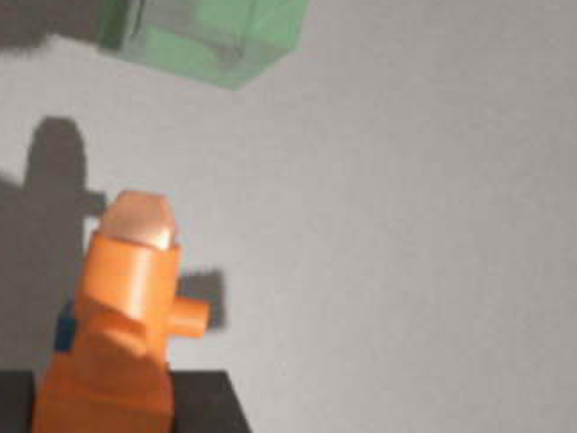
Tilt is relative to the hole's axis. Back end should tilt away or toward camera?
toward
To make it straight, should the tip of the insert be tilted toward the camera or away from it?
The tip should be tilted 12.4° away from the camera.
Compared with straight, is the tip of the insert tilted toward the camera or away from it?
The tip is tilted 12.4° toward the camera.
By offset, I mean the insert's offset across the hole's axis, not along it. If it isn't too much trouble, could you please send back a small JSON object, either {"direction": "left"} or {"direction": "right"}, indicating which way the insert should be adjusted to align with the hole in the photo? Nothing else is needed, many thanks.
{"direction": "right"}
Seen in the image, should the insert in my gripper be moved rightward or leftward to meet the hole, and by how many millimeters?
Rightward, 1.0 mm
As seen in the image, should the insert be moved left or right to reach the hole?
Right
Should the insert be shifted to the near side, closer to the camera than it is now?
Yes
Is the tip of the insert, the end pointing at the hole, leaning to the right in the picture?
No
